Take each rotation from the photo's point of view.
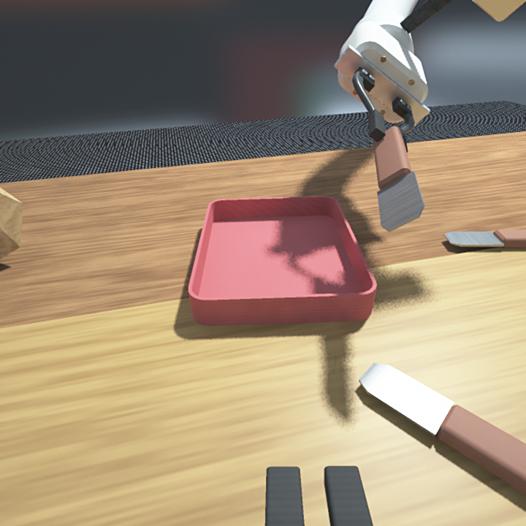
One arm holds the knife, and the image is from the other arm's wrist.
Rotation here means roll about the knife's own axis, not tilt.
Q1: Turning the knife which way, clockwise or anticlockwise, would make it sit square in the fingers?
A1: Anticlockwise

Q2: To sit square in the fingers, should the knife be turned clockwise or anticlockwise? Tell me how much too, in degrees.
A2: Anticlockwise, 16°
